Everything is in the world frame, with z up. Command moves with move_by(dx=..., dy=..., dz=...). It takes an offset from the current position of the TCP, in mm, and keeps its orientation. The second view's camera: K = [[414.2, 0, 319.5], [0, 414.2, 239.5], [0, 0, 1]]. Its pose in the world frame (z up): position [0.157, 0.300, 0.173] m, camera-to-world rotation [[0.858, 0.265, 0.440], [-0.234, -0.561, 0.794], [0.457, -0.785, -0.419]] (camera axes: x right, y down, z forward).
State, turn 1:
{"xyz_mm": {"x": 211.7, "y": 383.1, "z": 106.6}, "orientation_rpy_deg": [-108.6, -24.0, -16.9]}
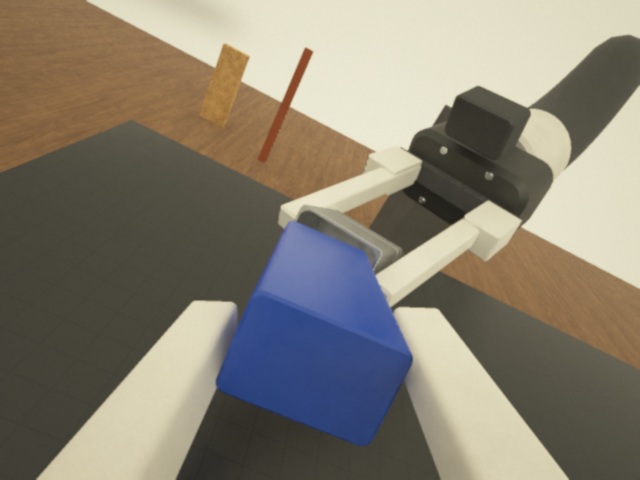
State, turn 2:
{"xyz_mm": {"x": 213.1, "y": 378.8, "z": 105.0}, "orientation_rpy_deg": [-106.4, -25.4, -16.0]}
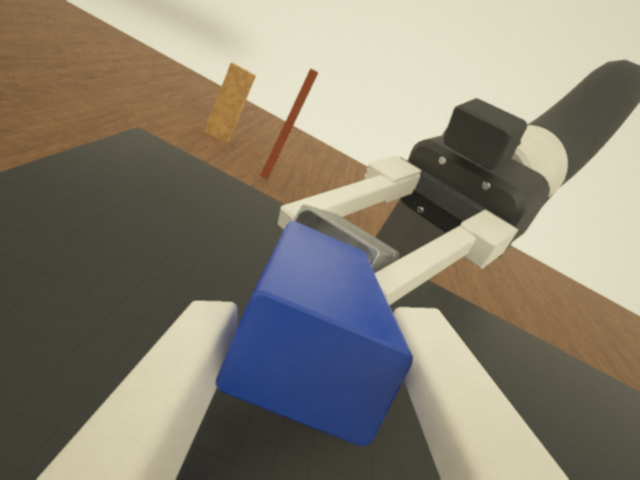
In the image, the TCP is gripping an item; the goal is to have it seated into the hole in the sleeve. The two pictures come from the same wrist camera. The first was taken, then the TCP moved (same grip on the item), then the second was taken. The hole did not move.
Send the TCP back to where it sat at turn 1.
move_by(dx=-1.4, dy=4.3, dz=1.6)
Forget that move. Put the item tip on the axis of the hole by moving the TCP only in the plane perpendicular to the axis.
move_by(dx=-2.0, dy=2.7, dz=0.5)
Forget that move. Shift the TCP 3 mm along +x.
move_by(dx=3.0, dy=0.0, dz=0.0)
